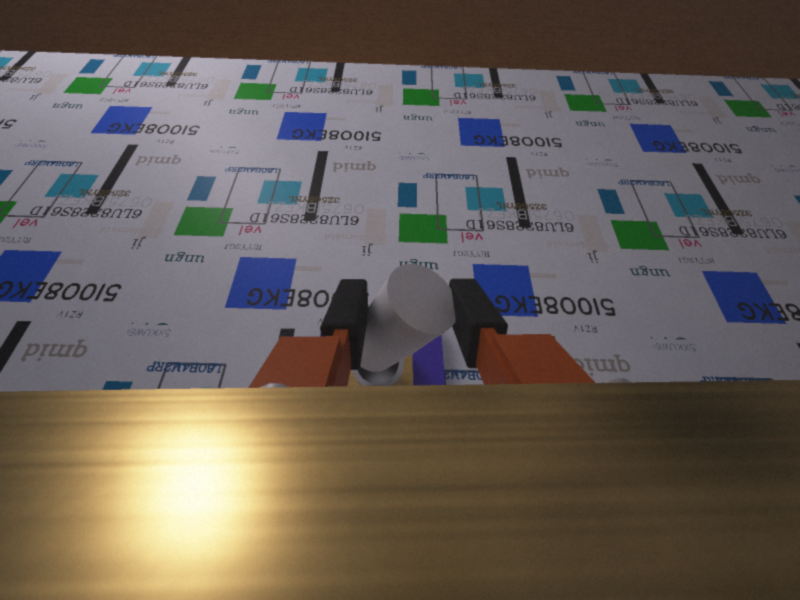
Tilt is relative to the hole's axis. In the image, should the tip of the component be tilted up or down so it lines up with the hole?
up

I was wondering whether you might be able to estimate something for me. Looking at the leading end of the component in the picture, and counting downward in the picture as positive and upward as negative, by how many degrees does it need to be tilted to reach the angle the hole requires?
-7°

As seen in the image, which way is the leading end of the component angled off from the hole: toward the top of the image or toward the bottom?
bottom

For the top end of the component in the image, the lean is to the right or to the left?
right

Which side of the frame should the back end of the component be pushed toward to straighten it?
Left

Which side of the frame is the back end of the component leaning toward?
Right

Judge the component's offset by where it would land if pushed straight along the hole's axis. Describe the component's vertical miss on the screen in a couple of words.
Too far down

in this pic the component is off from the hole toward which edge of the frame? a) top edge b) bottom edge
b

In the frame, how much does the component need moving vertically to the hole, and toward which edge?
5 mm, toward the top edge
